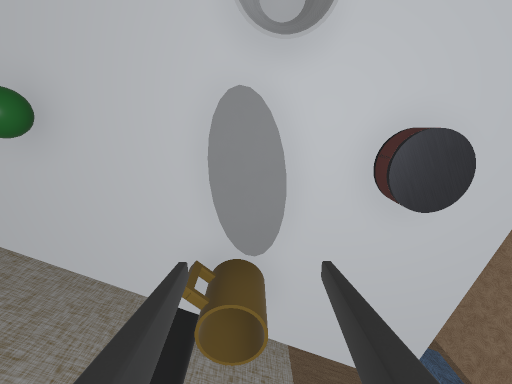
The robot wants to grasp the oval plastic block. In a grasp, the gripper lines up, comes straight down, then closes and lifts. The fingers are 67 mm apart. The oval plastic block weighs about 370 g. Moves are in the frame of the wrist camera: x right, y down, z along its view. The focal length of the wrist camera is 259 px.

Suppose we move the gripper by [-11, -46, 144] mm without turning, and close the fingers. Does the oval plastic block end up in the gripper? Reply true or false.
false
